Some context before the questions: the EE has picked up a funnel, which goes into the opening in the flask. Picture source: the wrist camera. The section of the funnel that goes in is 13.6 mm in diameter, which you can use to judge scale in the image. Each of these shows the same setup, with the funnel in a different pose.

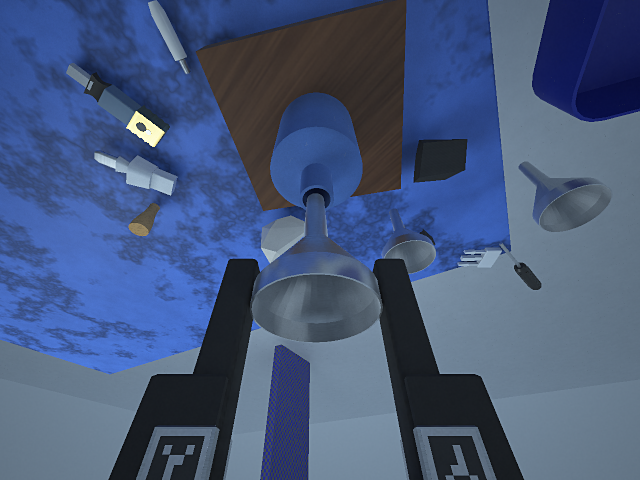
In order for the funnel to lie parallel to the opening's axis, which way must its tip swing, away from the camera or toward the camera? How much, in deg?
0.0°

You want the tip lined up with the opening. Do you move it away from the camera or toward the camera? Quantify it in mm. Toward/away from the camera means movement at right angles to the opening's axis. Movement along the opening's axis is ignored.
toward, 0.3 mm

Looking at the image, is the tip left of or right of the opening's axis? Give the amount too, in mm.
left, 0.7 mm

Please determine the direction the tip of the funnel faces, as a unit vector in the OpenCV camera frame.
[-0.01, -0.70, 0.72]

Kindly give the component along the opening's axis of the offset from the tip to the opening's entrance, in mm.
0.2 mm

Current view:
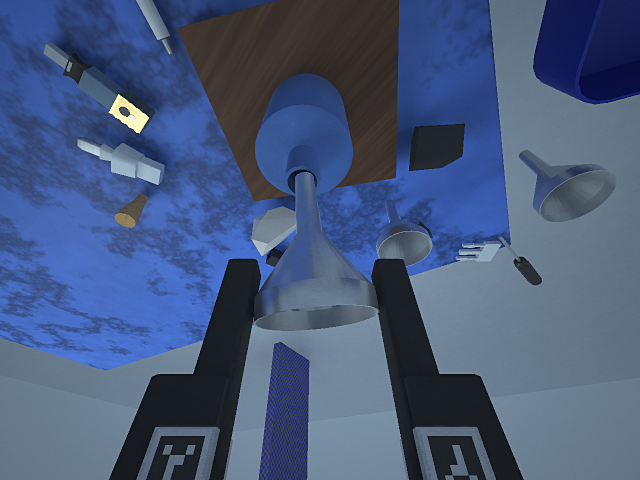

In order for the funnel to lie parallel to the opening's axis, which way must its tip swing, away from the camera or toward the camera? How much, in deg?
away, 17.8°

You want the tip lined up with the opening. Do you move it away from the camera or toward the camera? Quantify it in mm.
away, 4.2 mm

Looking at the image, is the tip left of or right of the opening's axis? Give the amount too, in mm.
right, 1.0 mm

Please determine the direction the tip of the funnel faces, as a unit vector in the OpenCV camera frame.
[-0.09, -0.89, 0.45]

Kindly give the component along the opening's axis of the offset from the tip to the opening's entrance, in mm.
1.9 mm

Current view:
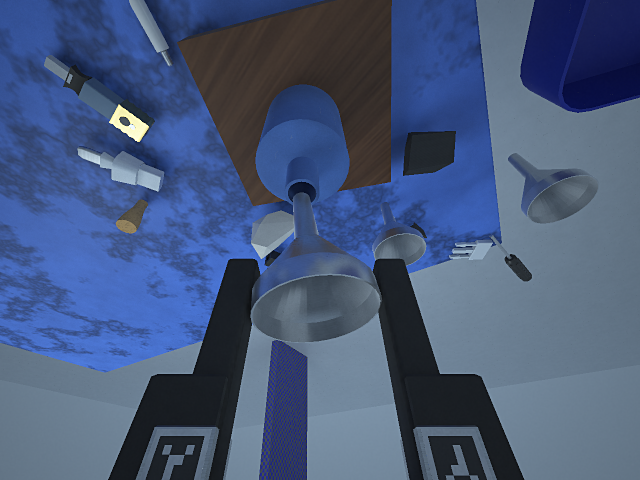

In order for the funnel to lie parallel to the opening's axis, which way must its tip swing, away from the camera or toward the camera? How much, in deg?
toward, 0.4°

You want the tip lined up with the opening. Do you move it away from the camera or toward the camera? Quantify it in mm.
toward, 3.2 mm

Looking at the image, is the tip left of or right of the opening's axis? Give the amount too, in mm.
left, 0.4 mm

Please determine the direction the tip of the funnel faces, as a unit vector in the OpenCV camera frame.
[-0.13, -0.70, 0.70]

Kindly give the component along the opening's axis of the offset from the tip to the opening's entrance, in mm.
1.6 mm

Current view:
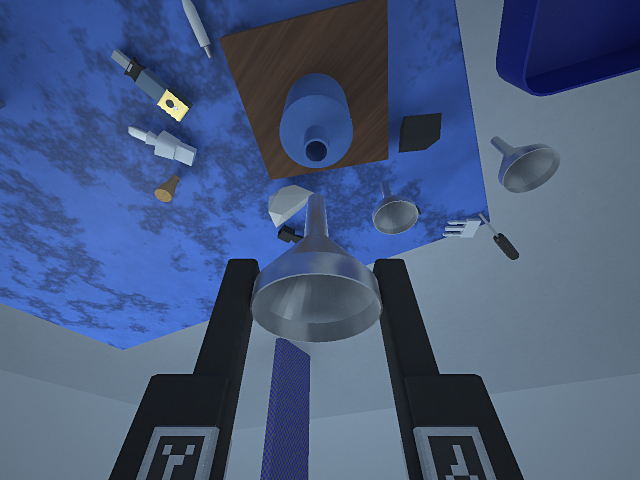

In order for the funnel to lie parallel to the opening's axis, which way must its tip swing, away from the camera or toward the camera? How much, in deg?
0.0°

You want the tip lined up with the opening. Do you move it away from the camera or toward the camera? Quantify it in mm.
0.0 mm

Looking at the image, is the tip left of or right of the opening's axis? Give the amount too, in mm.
0.0 mm

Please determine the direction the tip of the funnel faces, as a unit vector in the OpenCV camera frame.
[0.00, -0.70, 0.72]

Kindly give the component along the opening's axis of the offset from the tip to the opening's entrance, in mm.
67.0 mm

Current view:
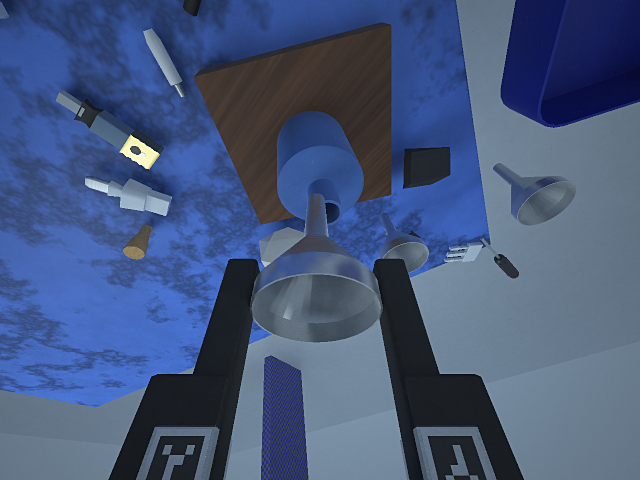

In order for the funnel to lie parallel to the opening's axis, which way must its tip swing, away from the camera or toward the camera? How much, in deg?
0.0°

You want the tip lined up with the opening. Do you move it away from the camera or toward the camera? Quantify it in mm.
away, 13.8 mm

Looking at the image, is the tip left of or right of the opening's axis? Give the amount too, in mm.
left, 5.1 mm

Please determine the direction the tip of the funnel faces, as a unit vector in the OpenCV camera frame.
[0.00, -0.70, 0.72]

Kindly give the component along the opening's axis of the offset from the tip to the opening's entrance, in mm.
2.1 mm

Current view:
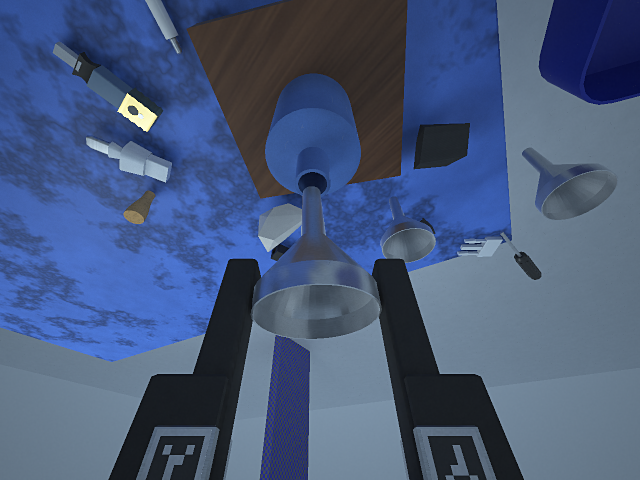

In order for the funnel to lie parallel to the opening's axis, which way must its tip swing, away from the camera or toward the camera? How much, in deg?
away, 3.8°

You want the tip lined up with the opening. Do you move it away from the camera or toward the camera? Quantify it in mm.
toward, 4.4 mm

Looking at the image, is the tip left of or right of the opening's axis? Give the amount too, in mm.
left, 0.5 mm

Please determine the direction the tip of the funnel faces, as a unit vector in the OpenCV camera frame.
[-0.04, -0.77, 0.64]

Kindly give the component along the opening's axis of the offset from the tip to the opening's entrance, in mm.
2.7 mm

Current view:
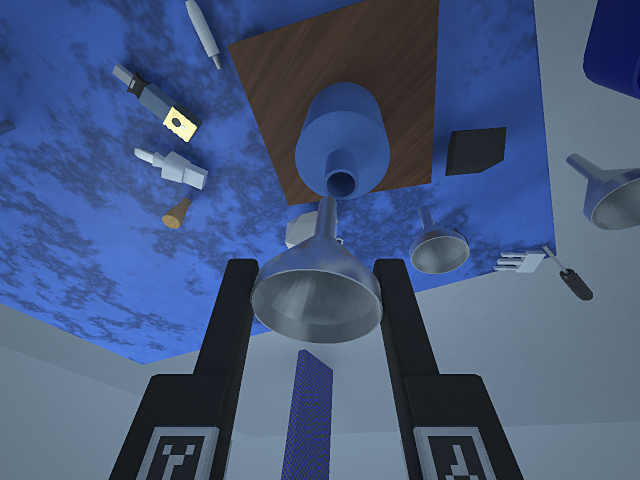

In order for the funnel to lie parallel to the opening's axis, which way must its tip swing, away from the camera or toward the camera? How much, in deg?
toward, 0.7°

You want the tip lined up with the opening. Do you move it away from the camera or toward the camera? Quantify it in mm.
toward, 11.6 mm

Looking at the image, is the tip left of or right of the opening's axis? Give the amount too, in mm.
left, 7.1 mm

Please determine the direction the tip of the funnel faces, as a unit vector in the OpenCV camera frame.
[0.10, -0.67, 0.74]

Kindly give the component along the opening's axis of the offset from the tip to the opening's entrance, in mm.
3.3 mm
